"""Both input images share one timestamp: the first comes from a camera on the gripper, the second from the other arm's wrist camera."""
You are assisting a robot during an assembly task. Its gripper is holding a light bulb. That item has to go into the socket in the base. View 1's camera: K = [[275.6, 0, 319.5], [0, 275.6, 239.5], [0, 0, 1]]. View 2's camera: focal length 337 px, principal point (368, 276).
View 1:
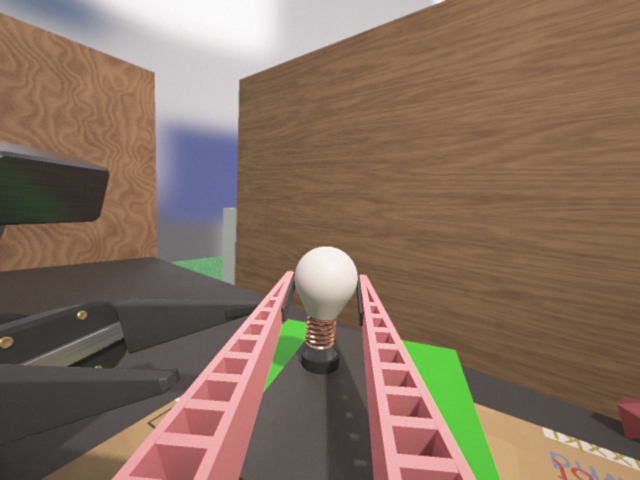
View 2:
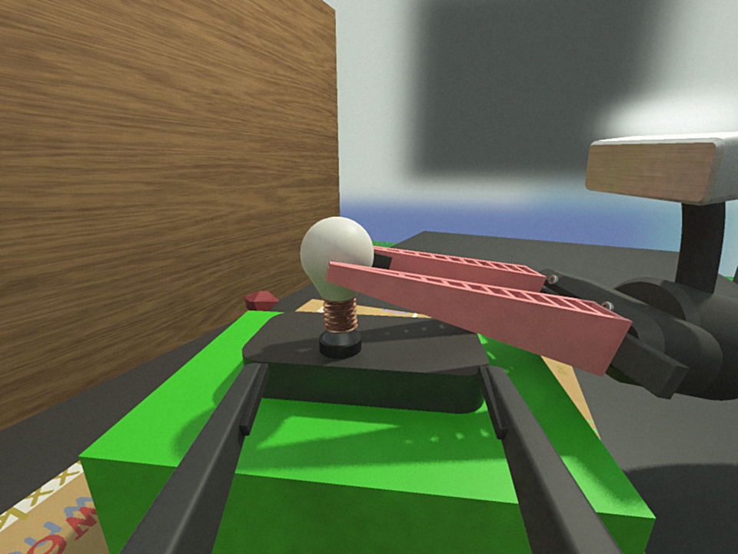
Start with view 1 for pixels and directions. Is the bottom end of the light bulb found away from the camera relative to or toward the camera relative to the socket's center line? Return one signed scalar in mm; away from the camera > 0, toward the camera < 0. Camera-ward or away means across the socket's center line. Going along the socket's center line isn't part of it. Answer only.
-0.3
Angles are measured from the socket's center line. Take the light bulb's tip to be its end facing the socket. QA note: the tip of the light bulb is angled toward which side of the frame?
Left
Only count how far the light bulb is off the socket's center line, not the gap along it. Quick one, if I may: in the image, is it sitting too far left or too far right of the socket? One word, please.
left
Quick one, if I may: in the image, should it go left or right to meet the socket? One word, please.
right
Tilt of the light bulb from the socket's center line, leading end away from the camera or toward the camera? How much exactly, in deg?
toward, 1°
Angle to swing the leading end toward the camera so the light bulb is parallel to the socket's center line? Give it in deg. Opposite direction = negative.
-1
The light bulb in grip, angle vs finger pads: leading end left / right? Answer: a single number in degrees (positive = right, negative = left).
-4
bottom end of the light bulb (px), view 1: (319, 342)
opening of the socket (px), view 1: (320, 352)
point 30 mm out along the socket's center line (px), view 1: (324, 290)
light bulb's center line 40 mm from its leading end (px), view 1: (327, 258)
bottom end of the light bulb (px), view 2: (340, 327)
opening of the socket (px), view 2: (340, 337)
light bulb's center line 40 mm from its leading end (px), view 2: (336, 231)
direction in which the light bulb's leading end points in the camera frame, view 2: [0.02, 0.97, 0.26]
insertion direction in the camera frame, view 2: [0.00, 0.95, 0.30]
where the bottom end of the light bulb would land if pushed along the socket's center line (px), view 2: (341, 338)
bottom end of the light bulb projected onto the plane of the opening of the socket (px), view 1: (318, 352)
